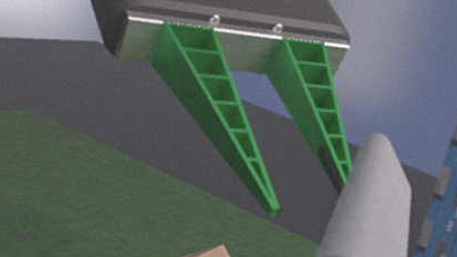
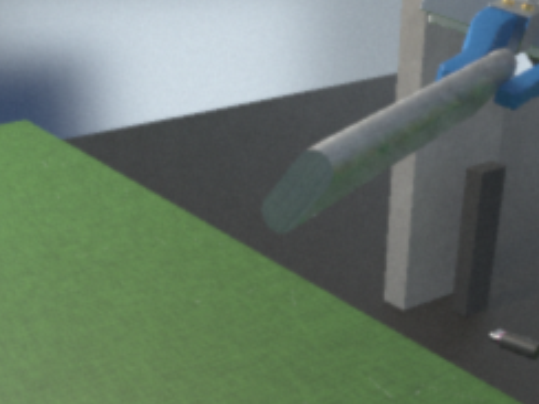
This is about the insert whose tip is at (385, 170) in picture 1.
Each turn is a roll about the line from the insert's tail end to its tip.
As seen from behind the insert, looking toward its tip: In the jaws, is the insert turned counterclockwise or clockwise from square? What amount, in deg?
25° counterclockwise
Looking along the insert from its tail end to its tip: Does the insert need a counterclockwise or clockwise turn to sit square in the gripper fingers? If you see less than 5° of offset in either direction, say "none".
Clockwise
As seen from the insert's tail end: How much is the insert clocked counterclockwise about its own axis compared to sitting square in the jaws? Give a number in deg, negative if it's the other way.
25
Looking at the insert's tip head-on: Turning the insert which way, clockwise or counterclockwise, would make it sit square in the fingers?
Counterclockwise
